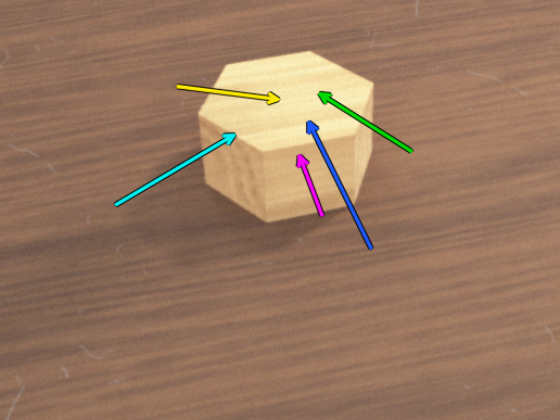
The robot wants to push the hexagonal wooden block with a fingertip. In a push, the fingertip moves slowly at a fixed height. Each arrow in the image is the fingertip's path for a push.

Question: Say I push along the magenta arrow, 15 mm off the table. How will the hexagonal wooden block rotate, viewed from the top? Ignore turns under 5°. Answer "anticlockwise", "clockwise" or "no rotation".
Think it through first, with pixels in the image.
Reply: The push goes from (321, 214) to (299, 156).
In the image, it goes mostly up.
The center of mass is at (289, 133). Projected to the push's height, it's at (288, 127).
The push's line passes through the center of mass.
Pushing up, through the center of mass, slides it with almost no turn.
Answer: no rotation
